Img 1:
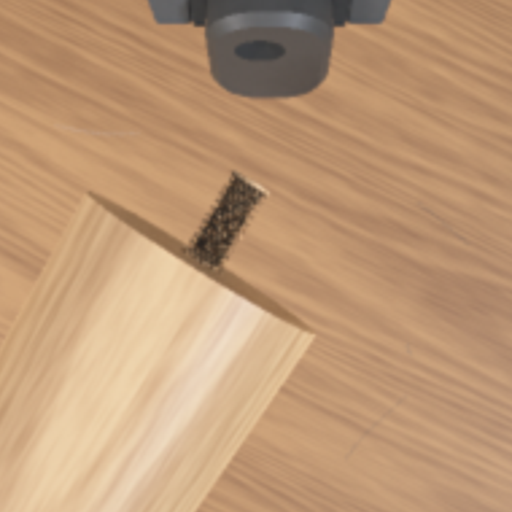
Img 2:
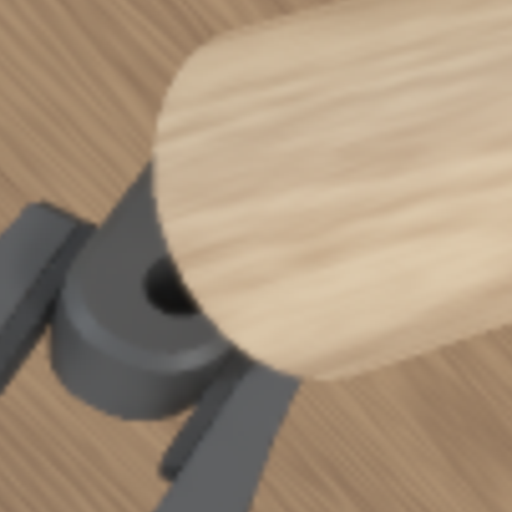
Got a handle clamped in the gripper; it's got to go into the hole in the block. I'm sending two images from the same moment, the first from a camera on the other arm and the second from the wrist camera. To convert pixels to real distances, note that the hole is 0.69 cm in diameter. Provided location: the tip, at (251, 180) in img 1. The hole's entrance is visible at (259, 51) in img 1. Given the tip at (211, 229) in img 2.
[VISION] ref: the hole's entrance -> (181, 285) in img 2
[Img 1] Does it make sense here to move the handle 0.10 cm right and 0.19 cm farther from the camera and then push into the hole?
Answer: Not yet. Tilt the handle's back end 31.4° right and 13.0° closer to the camera, pivoting on its tip. Then make that move, and guide it straight in.
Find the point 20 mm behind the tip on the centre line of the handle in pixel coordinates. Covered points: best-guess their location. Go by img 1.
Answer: (164, 321)
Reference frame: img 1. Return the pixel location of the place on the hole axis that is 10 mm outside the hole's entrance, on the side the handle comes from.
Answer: (259, 123)
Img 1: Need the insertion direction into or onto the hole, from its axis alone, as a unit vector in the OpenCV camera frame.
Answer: [0.00, -0.94, 0.34]
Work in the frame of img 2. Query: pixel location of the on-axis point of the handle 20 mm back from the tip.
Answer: (379, 178)
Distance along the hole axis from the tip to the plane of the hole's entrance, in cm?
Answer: 1.82 cm
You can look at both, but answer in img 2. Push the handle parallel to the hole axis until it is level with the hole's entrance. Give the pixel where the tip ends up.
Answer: (179, 304)
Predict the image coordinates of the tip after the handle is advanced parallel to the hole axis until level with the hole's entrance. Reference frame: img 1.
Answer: (252, 45)
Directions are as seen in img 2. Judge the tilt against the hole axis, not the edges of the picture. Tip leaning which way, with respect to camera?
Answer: Toward the camera.
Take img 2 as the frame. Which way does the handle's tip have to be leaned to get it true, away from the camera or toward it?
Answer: Away
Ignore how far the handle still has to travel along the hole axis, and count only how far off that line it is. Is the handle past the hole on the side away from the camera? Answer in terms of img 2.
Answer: No
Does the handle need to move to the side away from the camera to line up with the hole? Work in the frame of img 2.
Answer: Yes
